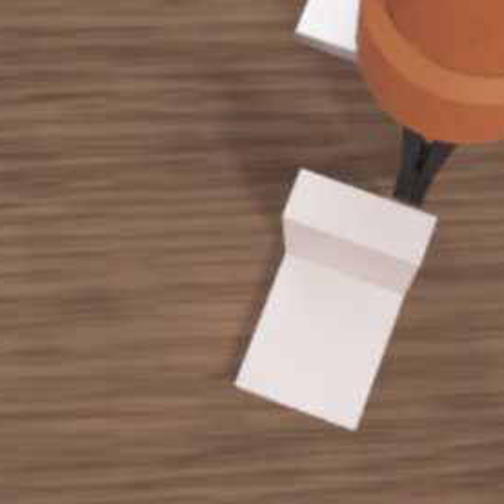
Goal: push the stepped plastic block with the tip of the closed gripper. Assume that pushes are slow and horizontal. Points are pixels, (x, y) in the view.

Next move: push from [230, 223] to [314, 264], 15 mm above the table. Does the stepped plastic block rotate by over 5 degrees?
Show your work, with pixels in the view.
In the view, it goes mostly right.
The center of mass is at [343, 274]. Projected to the push's height, it's at [342, 278].
The push's line passes through the center of mass.
Pushing right, through the center of mass, slides it with almost no turn.
Answer: No
